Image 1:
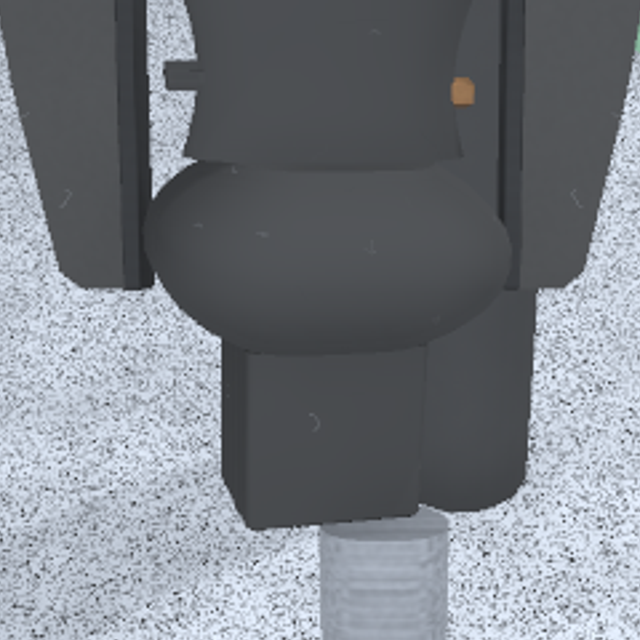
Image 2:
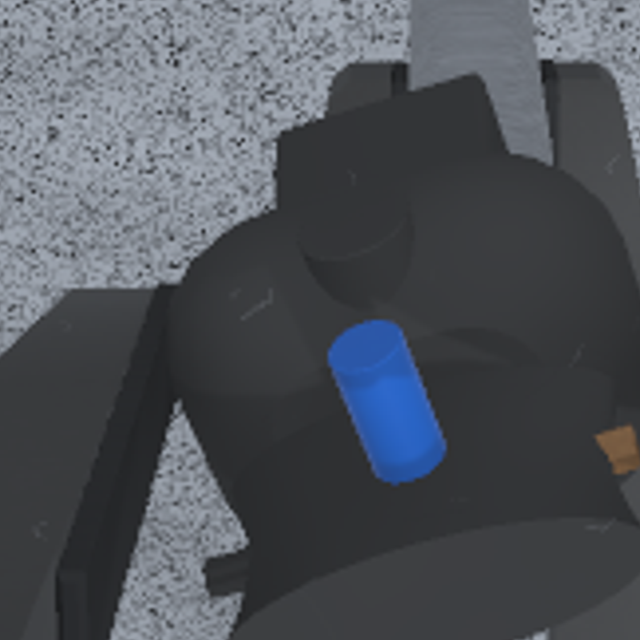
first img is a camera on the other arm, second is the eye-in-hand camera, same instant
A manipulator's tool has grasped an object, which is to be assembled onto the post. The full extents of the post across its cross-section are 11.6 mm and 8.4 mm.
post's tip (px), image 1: (384, 522)
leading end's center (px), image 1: (317, 496)
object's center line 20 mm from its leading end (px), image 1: (323, 284)
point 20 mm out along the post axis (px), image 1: (384, 301)
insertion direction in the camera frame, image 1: [0.00, 0.94, 0.34]
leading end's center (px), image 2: (402, 169)
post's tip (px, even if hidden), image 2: (484, 220)
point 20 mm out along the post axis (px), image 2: (495, 375)
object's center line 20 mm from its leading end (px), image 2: (415, 333)
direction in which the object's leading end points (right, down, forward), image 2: [-0.06, -0.40, 0.91]
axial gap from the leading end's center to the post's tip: 1 mm
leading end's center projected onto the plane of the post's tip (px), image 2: (402, 165)
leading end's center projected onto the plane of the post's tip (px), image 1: (317, 503)
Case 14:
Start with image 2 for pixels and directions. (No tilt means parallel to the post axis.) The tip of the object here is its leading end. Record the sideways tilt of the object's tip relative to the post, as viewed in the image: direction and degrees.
Left, 2°
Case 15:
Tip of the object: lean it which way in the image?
Right
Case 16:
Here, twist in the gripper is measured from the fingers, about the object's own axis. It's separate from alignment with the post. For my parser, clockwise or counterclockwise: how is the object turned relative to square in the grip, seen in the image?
counterclockwise
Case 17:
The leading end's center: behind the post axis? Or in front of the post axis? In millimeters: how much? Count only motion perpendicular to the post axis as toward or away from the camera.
5 mm in front
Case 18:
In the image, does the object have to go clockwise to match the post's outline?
Yes.
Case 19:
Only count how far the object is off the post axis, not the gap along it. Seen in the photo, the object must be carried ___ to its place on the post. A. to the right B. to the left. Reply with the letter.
A
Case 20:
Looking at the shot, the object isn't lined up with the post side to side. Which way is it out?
Left
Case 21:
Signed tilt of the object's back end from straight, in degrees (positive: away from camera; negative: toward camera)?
+3°
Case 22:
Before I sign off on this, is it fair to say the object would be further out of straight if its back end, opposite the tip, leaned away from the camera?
Yes
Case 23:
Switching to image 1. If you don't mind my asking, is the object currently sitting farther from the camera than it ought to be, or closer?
farther
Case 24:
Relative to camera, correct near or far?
Near
